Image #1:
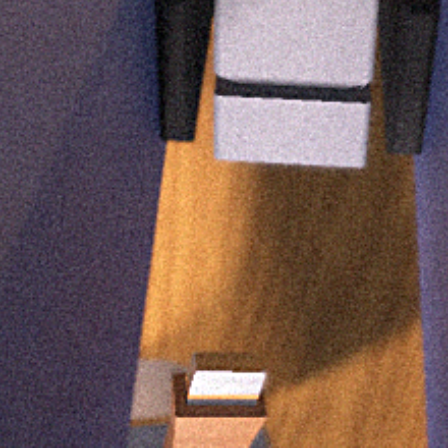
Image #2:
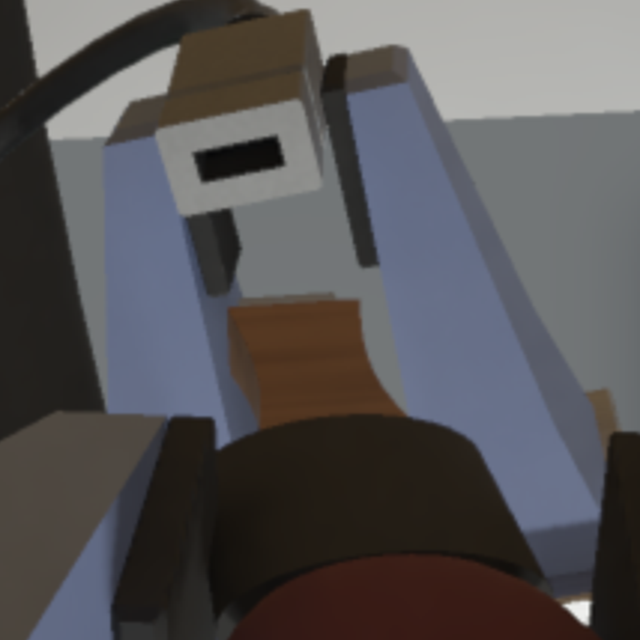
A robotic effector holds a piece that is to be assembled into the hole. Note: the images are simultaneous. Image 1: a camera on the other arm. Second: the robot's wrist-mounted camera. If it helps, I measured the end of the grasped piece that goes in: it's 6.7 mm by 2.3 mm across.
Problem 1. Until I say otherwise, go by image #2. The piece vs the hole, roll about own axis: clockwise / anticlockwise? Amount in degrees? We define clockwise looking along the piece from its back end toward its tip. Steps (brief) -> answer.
Across its tip, its midline runs from (237, 313) to (333, 307)
Matched to the hole, that would run from (239, 323) to (332, 297)
So it's rolled about 12° clockwise
Answer: Clockwise, 12°

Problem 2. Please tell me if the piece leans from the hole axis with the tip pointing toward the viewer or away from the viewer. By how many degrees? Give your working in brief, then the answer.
Tip at (286, 310)
30 mm back along its center line: (350, 504)
If it were straight, that would be at (261, 577)
The difference has a component of 75.6 px toward the viewer
At about 14.89 px/mm, that's 75.6 / 14.89 = 5.1 mm
Its back end leans asin(5.1 / 30) = 10° that way, so its tip points away from the viewer
Answer: Away, 10°
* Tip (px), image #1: (229, 361)
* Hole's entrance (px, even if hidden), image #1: (290, 134)
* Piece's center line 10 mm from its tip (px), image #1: (210, 424)
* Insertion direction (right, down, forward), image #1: [0.01, -0.89, -0.45]
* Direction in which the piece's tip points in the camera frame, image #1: [0.18, -0.81, -0.55]
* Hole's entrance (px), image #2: (239, 159)
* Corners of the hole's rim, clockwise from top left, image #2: (191, 152), (277, 134), (286, 166), (201, 184)
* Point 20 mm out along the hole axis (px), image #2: (220, 272)
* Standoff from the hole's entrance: 25.1 mm
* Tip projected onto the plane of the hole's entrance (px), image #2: (299, 162)
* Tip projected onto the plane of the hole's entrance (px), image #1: (232, 140)
